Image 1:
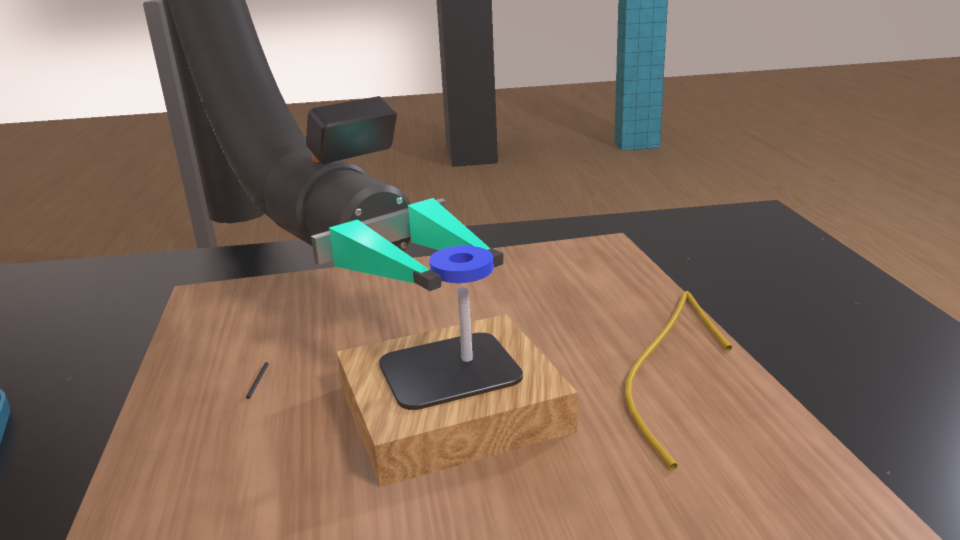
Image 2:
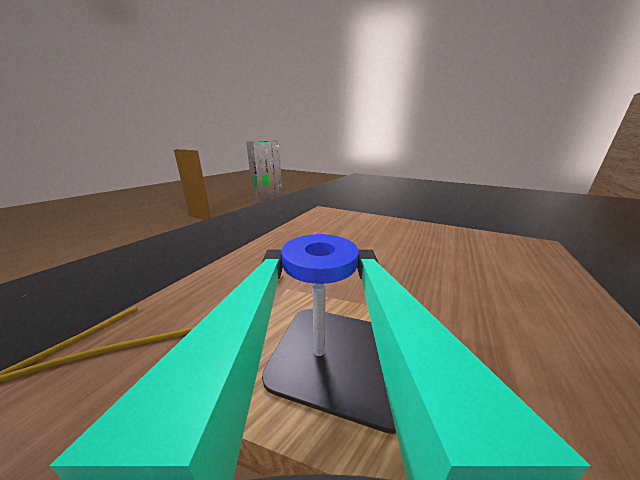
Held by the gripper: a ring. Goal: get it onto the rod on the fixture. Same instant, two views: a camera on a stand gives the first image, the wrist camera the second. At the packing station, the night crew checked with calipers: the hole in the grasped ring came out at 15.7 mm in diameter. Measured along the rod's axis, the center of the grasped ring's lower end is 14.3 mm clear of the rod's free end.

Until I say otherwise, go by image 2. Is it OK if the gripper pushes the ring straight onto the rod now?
Yes. It's lined up and straight, so guide it straight on.
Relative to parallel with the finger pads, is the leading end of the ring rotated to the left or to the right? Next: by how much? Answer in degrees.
0°
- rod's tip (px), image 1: (462, 289)
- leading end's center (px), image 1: (461, 269)
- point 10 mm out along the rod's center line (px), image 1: (461, 275)
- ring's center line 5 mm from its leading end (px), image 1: (461, 262)
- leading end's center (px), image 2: (319, 262)
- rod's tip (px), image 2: (319, 285)
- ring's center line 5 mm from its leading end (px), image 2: (320, 254)
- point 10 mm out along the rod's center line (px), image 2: (319, 270)
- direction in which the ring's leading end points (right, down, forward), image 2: [0.00, 0.91, 0.41]
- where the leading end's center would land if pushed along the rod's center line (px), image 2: (319, 284)
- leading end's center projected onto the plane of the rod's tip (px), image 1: (463, 290)
